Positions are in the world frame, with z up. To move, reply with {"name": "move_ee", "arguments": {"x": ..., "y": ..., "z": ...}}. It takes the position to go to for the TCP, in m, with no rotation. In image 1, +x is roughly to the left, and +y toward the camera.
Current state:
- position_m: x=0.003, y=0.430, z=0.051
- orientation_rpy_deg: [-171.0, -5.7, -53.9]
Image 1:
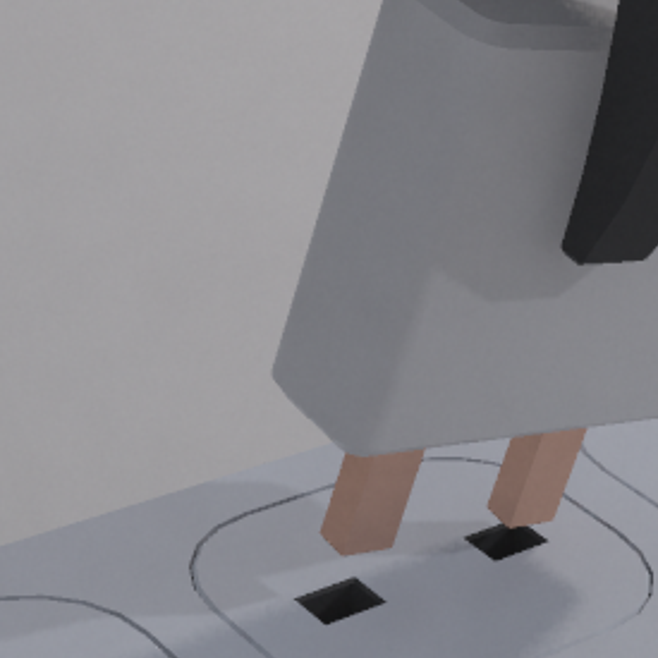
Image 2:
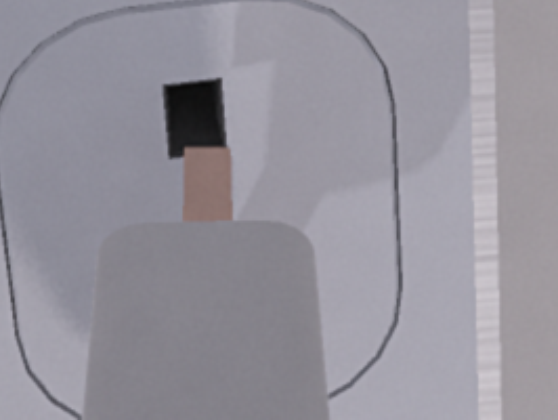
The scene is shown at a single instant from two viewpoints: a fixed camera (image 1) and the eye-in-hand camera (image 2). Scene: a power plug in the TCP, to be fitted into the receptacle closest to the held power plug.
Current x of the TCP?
0.003 m

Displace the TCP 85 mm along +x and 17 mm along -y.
{"name": "move_ee", "arguments": {"x": 0.088, "y": 0.413, "z": 0.051}}

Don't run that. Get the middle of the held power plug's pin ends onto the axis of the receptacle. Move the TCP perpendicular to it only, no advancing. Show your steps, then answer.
Now at x=0.003, y=0.430, z=0.051
Move by x=0.001, y=0.001, z=0.000
x: 0.003 + 0.001 = 0.004
y: 0.430 + 0.001 = 0.431
z: 0.051 + 0.000 = 0.051
Final answer: {"name": "move_ee", "arguments": {"x": 0.004, "y": 0.431, "z": 0.051}}
